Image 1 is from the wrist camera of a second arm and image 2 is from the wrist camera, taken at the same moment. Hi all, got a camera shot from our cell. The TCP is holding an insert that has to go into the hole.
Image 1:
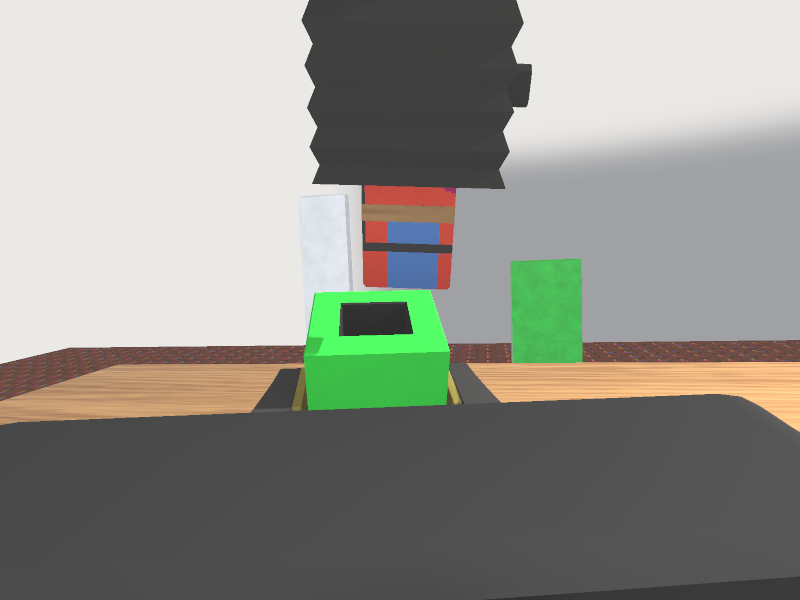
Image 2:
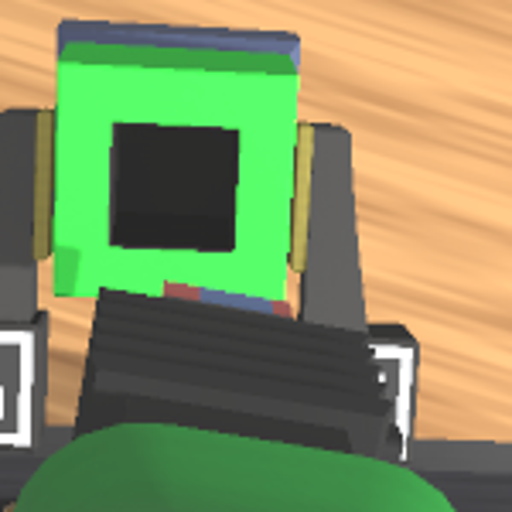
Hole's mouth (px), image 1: (375, 317)
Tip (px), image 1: (407, 272)
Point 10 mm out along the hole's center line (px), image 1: (374, 276)
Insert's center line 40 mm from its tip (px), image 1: (413, 17)
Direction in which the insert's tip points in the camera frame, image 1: [-0.01, 0.90, 0.44]
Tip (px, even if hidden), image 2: (215, 349)
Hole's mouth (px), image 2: (173, 188)
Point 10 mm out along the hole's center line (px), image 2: (172, 207)
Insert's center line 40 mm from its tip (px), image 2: (222, 483)
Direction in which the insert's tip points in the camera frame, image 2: [-0.07, -0.30, 0.95]
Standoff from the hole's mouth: 16.9 mm
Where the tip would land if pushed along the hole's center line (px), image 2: (213, 307)
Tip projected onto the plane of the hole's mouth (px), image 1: (406, 352)
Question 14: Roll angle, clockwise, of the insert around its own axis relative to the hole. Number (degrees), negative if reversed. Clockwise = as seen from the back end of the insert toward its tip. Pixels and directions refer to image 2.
+8
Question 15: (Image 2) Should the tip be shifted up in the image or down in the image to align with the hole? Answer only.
Up
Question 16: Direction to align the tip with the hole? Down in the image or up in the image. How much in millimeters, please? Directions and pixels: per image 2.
Up, 15.1 mm
